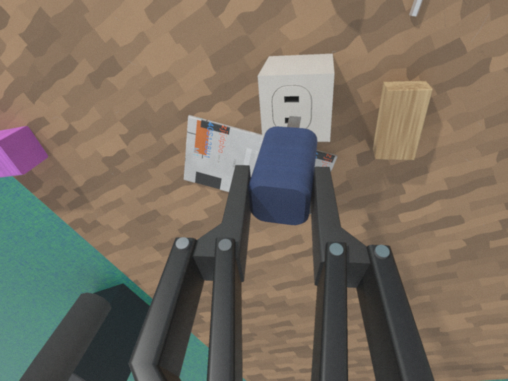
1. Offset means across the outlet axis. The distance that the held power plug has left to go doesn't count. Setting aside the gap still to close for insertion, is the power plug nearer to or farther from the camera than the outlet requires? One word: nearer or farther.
farther
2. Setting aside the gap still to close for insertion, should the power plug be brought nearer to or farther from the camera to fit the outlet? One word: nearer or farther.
nearer
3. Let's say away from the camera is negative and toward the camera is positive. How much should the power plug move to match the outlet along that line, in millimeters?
+4.7 mm
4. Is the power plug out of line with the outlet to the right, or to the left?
right
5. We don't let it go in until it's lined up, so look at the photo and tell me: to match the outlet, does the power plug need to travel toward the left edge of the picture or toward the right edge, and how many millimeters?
Toward the left edge, 3.7 mm
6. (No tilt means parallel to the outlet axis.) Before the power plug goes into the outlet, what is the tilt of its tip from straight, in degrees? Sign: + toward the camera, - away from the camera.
+10°
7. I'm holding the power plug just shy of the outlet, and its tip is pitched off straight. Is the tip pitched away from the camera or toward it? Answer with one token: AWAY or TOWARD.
TOWARD
